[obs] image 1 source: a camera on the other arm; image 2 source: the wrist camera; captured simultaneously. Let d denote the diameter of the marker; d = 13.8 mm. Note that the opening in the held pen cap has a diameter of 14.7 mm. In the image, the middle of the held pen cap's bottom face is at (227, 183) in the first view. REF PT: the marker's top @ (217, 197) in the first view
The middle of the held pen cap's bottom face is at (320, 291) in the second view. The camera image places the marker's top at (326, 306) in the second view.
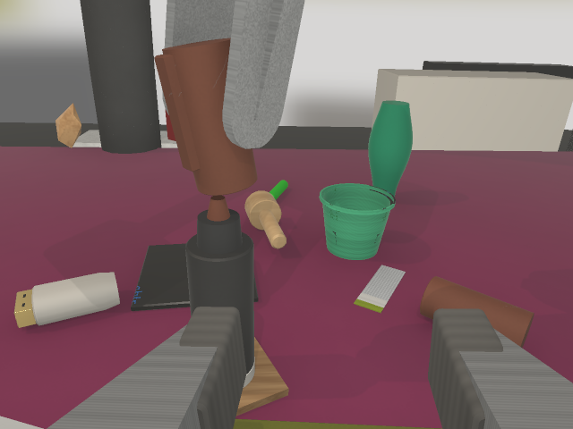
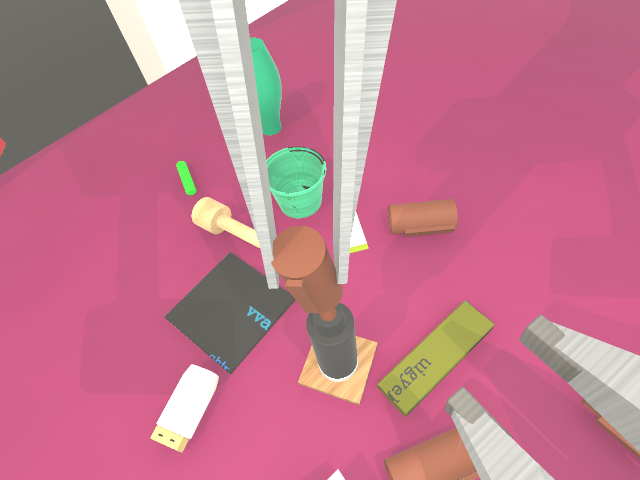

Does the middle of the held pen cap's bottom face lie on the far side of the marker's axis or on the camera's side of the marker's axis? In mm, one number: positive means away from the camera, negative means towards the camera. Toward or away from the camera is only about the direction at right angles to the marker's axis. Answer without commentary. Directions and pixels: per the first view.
5.4
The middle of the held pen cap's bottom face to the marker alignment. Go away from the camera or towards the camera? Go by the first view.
Towards
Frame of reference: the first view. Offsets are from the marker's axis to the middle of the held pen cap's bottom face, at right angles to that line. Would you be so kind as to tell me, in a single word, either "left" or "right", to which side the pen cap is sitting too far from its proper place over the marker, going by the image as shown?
right
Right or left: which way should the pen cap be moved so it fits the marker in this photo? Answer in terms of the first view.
left
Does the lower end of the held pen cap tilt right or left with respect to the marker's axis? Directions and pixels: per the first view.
Right
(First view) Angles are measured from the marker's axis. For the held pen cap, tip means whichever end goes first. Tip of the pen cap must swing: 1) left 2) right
1
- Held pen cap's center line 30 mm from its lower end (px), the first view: (205, 80)
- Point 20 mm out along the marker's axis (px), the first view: (214, 129)
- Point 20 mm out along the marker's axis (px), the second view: (321, 282)
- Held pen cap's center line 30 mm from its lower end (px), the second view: (303, 262)
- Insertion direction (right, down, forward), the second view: [0.10, 0.57, 0.82]
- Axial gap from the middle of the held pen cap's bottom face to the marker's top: 2.5 mm
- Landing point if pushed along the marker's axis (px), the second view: (321, 294)
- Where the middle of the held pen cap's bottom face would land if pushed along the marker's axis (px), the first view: (227, 190)
